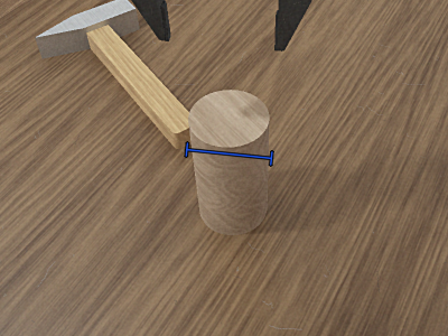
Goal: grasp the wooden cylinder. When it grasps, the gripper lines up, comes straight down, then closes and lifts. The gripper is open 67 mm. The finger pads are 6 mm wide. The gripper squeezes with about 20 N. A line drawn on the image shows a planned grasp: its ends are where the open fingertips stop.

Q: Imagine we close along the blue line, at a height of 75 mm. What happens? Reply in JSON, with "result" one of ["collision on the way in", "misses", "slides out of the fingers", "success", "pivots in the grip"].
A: {"result": "success"}
